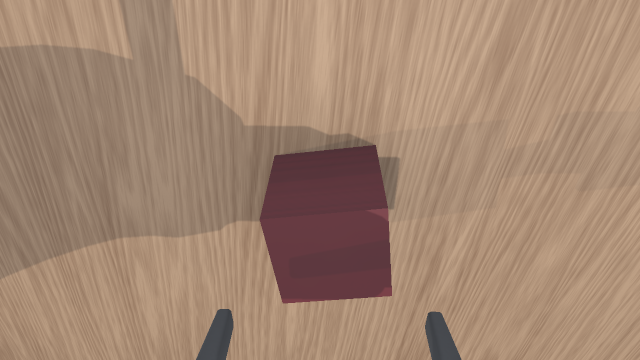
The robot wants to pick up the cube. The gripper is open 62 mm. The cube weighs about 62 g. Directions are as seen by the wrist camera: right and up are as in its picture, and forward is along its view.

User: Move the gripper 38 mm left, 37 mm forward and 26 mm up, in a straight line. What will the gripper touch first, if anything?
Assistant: The cube
